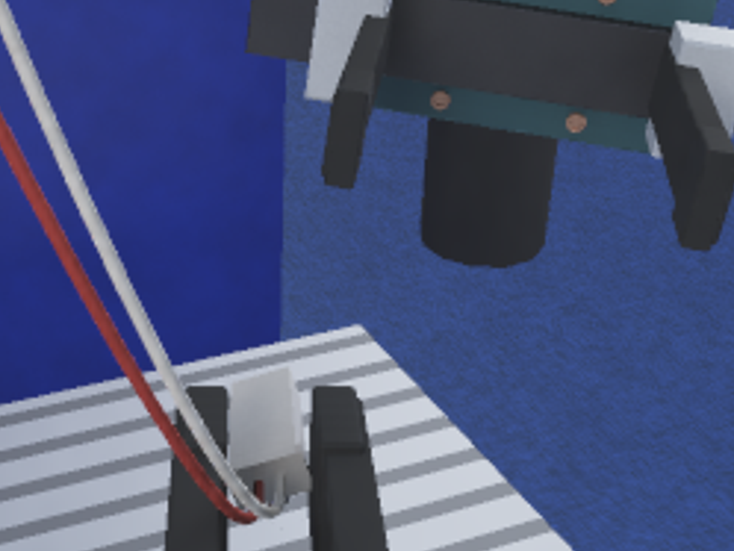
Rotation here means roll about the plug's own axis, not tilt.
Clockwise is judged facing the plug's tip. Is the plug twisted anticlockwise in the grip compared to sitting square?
no
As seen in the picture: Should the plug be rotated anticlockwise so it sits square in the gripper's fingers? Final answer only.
no
